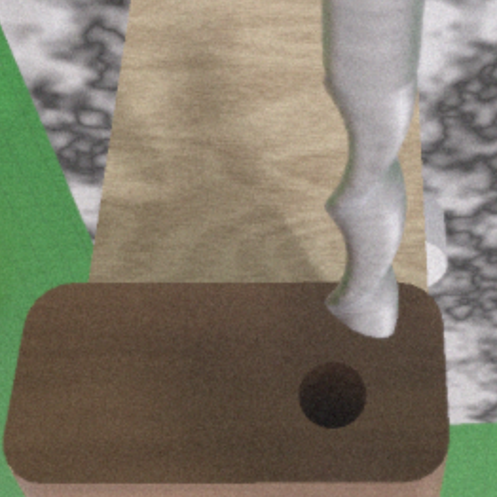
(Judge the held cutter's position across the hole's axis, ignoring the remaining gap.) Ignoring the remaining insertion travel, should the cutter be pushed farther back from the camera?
Yes.
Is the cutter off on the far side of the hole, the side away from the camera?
No
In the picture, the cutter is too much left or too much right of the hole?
Too much right
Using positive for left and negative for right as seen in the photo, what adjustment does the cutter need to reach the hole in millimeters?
+3 mm
